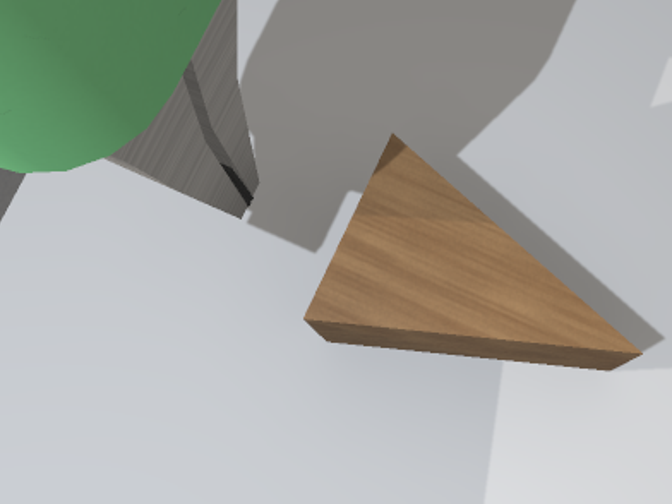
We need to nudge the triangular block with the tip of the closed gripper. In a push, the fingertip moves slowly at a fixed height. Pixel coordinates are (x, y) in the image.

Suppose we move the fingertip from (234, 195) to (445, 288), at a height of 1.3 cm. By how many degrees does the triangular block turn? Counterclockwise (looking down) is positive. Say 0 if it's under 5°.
0
